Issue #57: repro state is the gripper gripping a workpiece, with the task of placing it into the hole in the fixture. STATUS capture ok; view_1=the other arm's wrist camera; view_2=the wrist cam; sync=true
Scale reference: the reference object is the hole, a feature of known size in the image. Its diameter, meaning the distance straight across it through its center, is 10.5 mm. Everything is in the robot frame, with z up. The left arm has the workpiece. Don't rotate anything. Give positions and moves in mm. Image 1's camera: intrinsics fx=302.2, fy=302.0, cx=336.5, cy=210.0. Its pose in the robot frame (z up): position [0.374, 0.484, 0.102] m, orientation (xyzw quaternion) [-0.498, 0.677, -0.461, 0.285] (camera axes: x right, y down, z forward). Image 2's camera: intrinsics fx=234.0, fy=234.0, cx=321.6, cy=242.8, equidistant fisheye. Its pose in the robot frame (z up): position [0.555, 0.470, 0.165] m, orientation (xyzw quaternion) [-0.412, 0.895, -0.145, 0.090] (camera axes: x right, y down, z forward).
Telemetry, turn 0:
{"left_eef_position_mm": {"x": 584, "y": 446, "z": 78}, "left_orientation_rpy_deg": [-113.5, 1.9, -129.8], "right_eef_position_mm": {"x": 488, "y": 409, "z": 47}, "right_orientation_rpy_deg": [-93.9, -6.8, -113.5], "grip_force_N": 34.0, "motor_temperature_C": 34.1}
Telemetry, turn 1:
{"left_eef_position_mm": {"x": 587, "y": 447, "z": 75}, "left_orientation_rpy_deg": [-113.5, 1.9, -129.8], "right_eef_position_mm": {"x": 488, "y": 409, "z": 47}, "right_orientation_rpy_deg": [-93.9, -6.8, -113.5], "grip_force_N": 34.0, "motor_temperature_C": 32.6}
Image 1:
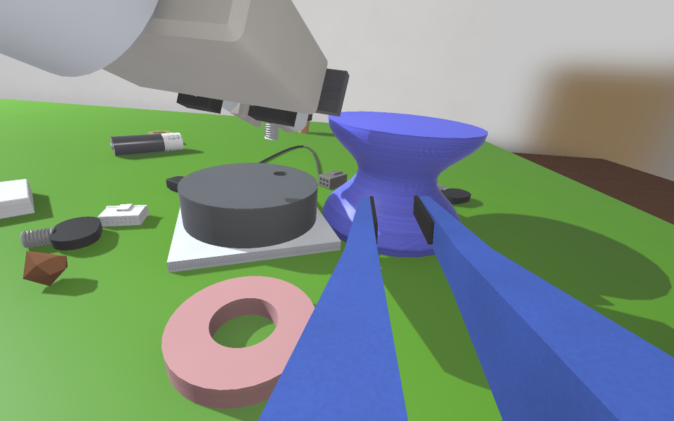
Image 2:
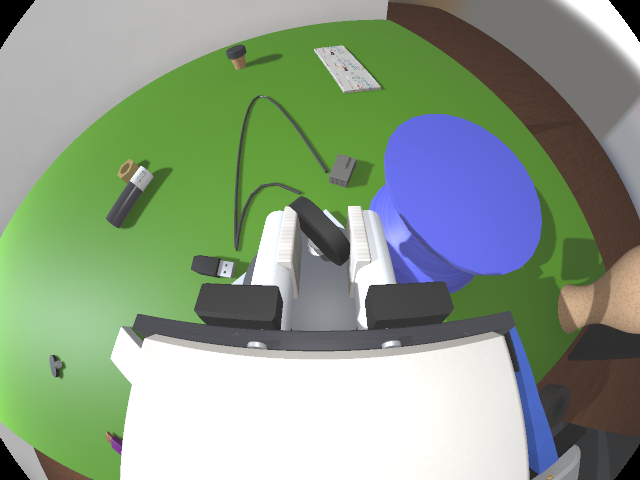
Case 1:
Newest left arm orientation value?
[-113.5, 1.9, -129.8]
